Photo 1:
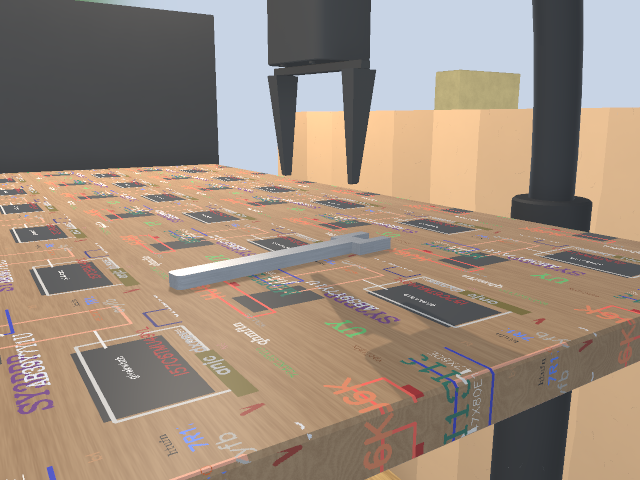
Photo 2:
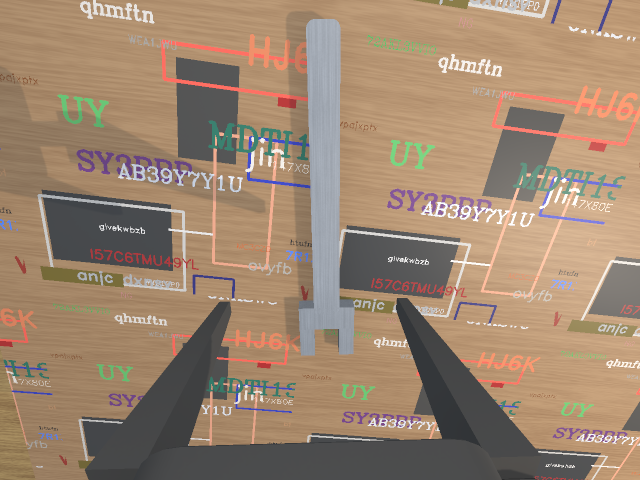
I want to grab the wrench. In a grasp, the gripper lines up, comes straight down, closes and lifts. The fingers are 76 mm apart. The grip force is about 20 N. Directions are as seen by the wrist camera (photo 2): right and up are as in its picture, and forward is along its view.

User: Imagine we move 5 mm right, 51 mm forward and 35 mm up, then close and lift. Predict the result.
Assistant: It's held firmly, and lifts cleanly.
